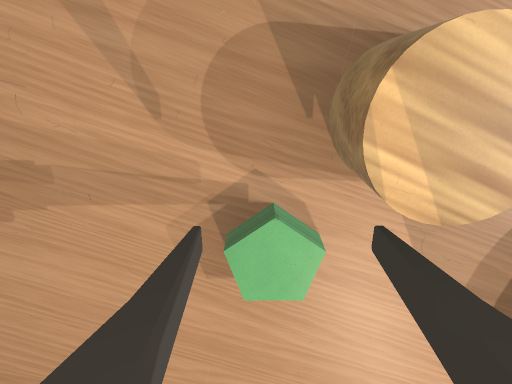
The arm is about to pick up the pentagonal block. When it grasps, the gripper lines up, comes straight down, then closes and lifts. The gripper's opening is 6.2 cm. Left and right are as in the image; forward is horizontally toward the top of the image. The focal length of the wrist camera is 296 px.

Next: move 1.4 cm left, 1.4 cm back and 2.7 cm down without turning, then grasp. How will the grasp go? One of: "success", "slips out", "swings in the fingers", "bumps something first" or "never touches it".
bumps something first

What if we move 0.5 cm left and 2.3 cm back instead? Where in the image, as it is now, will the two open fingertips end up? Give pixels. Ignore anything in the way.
(192, 288) and (351, 288)
